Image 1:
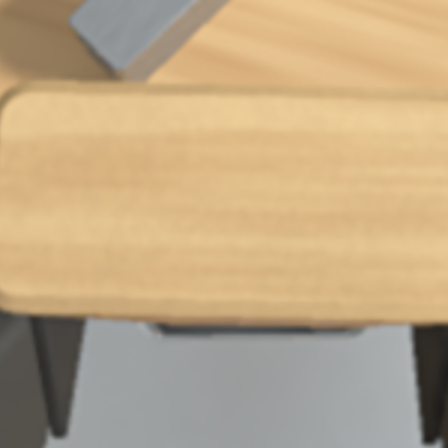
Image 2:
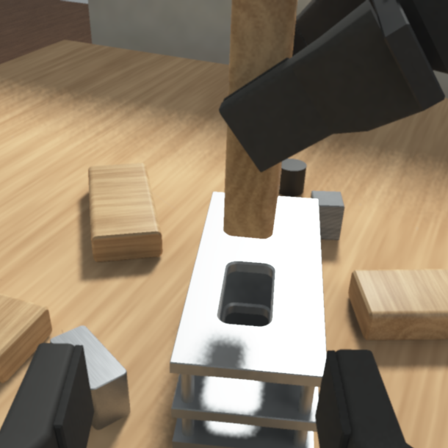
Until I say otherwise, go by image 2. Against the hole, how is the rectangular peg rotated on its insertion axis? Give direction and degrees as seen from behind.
Clockwise 2°
